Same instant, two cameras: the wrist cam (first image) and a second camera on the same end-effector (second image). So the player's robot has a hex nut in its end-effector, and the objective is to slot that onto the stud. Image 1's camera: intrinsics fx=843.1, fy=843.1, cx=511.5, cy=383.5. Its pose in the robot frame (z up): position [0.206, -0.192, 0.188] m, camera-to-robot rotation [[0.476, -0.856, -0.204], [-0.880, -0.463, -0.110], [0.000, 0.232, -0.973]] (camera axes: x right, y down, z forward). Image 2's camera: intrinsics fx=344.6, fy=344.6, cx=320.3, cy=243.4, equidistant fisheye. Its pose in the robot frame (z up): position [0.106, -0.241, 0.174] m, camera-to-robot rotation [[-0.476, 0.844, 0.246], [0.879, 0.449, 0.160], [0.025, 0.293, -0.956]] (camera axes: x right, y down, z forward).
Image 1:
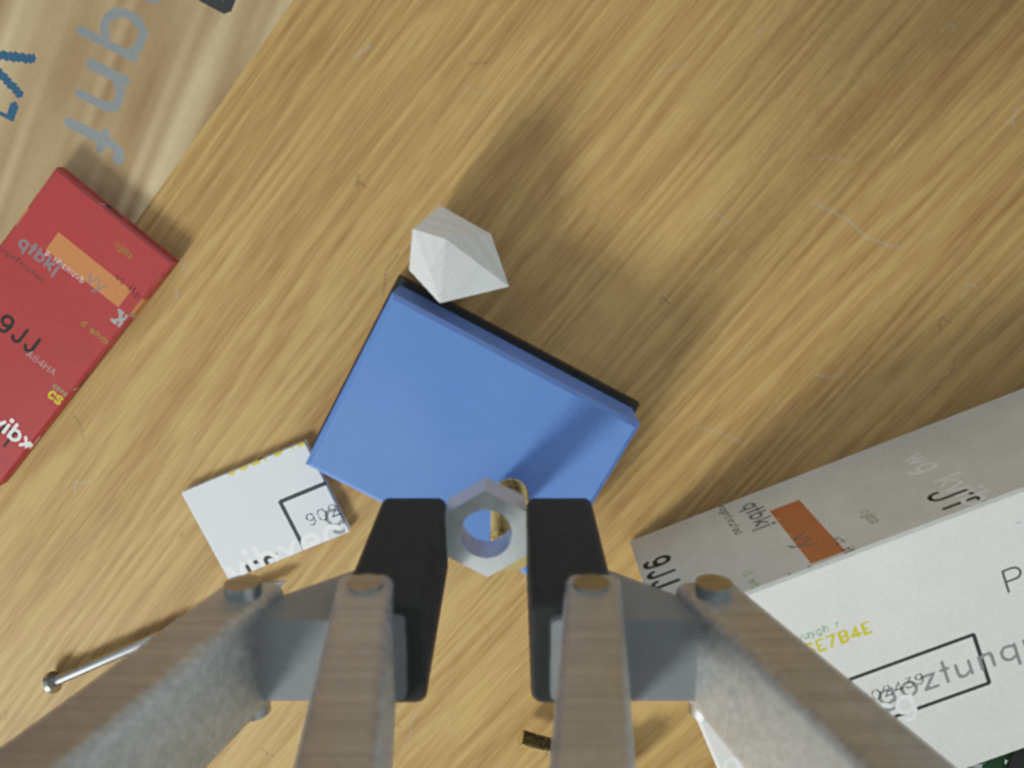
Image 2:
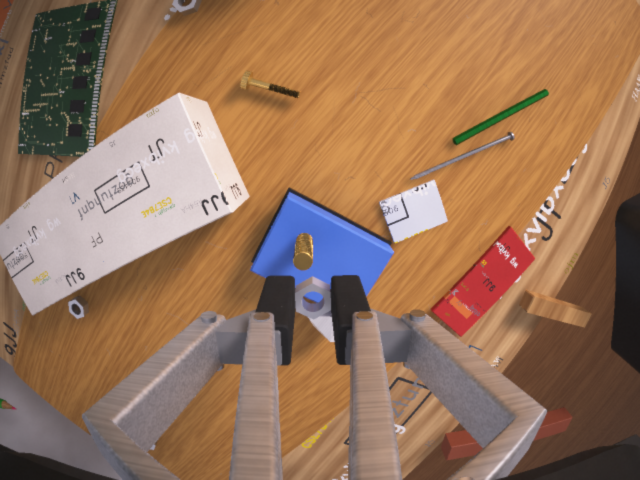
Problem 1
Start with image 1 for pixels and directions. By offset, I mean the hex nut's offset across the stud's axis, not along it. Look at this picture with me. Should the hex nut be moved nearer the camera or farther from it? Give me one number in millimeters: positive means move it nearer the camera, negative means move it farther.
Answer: -10.0 mm

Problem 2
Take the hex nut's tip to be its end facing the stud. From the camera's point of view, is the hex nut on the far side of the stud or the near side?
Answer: The near side

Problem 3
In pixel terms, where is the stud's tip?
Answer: (510, 553)

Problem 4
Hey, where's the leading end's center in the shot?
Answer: (487, 517)

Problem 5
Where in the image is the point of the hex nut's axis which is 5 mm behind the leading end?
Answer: (486, 529)

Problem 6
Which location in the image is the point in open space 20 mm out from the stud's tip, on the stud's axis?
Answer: (510, 608)

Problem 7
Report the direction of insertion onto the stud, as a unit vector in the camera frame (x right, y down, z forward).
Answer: [0.00, -0.23, 0.97]

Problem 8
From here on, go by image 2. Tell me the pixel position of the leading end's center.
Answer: (312, 293)

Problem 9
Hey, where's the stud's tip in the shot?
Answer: (302, 261)

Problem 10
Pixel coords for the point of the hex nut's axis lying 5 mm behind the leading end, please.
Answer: (313, 299)

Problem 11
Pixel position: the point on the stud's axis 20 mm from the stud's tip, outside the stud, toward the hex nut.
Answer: (301, 281)

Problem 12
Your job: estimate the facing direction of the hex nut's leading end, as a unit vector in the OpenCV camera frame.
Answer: [-0.02, -0.29, 0.96]

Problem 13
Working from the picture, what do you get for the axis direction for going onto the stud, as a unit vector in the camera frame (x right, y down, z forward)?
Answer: [-0.02, -0.29, 0.96]

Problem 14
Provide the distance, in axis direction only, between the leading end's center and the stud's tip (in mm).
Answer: 8.0 mm

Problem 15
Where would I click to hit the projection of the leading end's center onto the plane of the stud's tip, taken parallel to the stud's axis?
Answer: (312, 285)

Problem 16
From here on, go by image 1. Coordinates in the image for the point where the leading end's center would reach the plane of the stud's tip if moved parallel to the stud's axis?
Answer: (488, 500)

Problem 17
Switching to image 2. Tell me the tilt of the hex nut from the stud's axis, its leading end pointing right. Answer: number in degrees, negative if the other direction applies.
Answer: 0
